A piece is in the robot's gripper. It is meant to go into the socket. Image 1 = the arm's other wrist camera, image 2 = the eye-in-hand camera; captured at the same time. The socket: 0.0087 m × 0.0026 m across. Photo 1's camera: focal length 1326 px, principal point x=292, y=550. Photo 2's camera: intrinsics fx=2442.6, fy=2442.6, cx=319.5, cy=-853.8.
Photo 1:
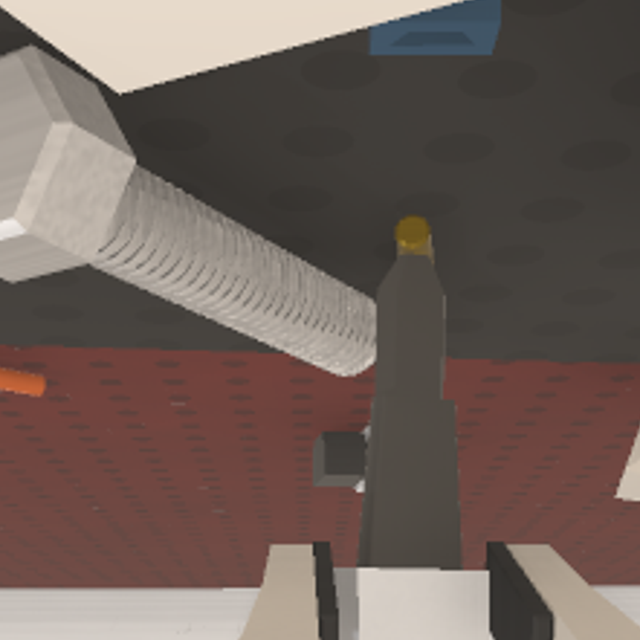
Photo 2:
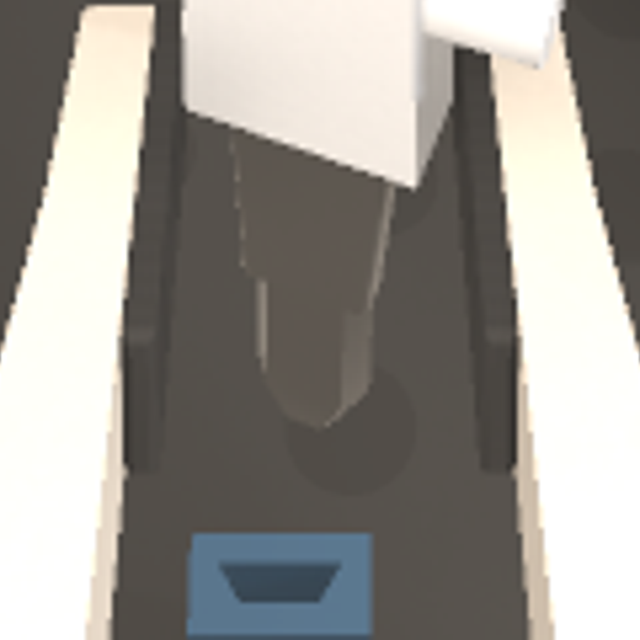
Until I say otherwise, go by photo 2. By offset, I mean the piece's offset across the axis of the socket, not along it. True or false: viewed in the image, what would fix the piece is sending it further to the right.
False

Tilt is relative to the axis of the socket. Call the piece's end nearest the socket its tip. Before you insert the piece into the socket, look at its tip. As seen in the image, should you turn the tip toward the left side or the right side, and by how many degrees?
The right side, 2 degrees

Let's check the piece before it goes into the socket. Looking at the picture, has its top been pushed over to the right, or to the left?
Right

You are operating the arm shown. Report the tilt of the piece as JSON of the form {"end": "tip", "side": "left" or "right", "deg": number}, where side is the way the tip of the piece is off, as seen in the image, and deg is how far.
{"end": "tip", "side": "left", "deg": 2}

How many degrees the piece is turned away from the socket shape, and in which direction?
21° clockwise

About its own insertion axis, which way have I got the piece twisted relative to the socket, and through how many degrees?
Clockwise, through 21 degrees.

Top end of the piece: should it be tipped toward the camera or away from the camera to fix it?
toward
